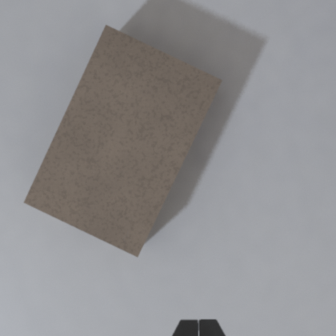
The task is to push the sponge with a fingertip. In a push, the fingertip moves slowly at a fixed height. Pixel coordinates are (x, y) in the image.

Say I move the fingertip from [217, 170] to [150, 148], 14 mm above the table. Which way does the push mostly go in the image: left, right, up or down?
left

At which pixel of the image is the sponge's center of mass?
[125, 141]

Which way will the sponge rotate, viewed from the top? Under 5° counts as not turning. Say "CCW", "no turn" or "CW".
no turn
